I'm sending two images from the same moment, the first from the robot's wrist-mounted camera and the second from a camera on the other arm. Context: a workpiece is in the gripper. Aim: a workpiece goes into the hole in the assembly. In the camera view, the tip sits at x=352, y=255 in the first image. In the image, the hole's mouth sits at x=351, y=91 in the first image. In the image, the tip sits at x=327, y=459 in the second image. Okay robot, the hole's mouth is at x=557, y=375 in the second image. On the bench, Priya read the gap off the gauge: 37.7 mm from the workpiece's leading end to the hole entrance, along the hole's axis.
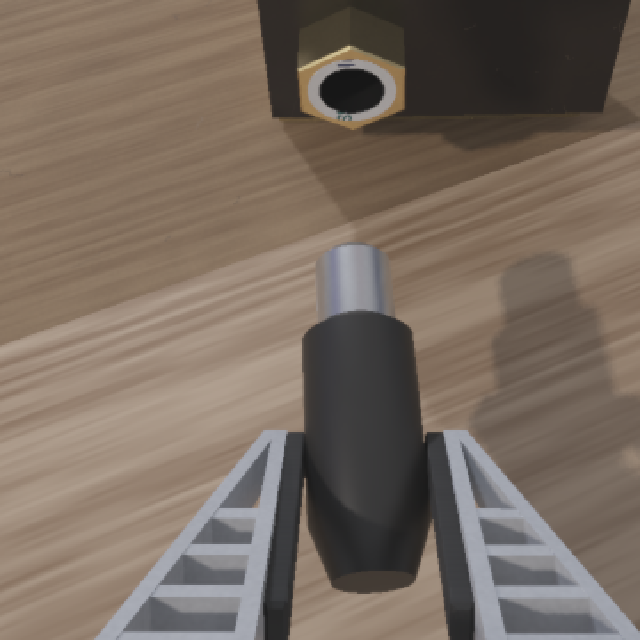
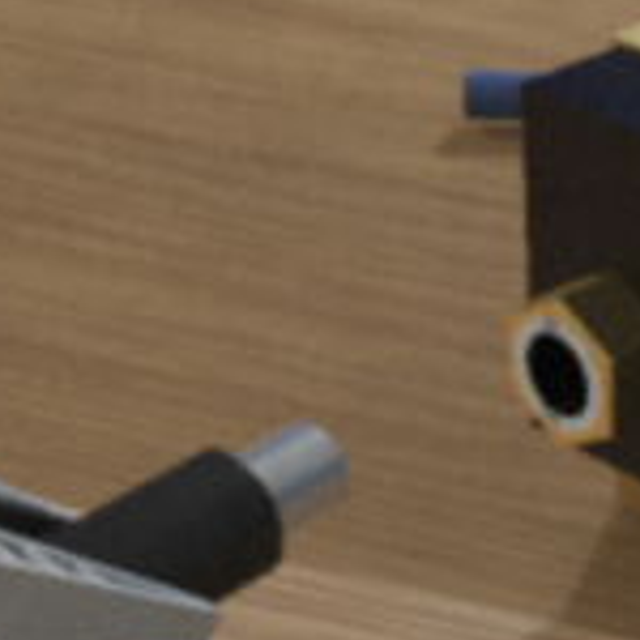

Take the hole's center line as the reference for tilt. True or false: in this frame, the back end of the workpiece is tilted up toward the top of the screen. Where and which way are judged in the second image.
False
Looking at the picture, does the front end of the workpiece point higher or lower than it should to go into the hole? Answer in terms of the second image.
higher
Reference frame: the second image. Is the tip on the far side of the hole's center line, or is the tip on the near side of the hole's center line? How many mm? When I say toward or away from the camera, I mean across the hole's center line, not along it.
Near side, 2 mm
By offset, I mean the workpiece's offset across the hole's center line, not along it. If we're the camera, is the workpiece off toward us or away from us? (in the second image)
toward us
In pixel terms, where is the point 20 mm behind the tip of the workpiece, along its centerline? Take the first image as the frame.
x=360, y=380
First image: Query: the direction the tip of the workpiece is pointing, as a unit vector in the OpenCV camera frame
[-0.05, -0.78, 0.63]
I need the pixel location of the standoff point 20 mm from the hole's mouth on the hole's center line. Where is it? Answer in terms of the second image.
x=440, y=432
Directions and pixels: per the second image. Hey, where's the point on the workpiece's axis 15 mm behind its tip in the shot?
x=230, y=515
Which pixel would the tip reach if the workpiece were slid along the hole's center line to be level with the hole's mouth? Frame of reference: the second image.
x=557, y=349
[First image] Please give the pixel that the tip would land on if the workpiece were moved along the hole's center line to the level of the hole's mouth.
x=352, y=76
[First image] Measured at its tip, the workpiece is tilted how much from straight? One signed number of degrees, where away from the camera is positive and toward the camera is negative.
-2°
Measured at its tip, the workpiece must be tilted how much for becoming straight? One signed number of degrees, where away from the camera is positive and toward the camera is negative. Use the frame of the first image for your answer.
+2°
